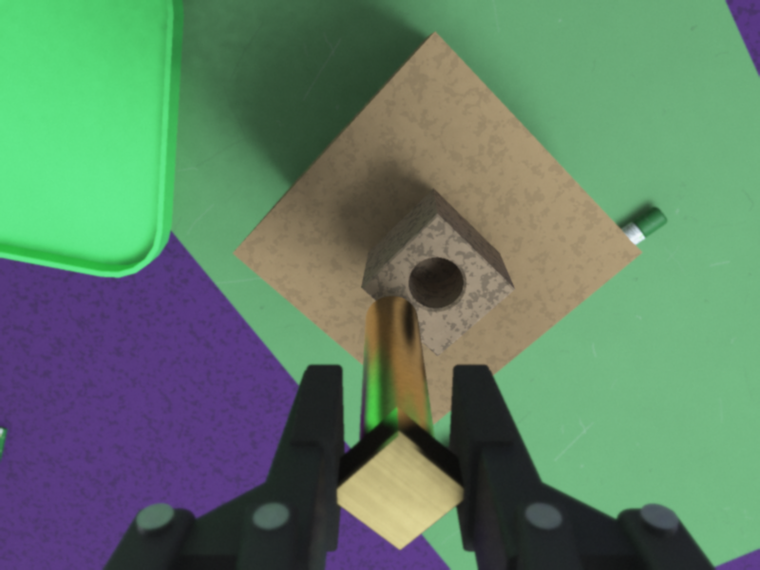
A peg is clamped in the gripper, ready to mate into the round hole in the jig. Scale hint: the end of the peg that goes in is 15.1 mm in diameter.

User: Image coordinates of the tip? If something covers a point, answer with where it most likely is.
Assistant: [391, 320]
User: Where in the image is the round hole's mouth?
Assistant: [436, 284]
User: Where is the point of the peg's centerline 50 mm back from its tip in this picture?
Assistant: [396, 420]
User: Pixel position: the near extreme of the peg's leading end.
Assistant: [391, 295]
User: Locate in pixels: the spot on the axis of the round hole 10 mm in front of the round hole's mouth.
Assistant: [437, 297]
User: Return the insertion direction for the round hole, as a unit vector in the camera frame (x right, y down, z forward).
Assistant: [0.05, -0.37, 0.93]
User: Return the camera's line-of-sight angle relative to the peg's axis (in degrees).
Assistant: 25°
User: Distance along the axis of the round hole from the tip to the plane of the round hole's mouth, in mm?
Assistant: 2.7 mm
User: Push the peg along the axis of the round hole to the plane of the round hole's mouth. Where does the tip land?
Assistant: [392, 316]
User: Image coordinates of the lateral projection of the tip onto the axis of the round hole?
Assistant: [436, 287]
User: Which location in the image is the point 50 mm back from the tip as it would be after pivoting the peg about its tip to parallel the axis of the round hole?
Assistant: [384, 421]
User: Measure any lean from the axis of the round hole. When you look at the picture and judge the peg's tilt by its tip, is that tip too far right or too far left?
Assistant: The tip is too far left.
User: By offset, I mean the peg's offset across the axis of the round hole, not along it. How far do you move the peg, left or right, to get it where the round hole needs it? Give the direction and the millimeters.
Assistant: 12.7 mm right
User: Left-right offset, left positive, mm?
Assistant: 12.7 mm
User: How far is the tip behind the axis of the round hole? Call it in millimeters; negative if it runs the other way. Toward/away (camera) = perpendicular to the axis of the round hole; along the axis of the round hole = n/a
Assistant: +10.0
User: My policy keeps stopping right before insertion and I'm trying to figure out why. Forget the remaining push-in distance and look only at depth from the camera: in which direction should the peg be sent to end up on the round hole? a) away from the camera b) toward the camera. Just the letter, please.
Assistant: b
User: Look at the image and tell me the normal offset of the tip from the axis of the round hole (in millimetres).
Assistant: 16.1 mm
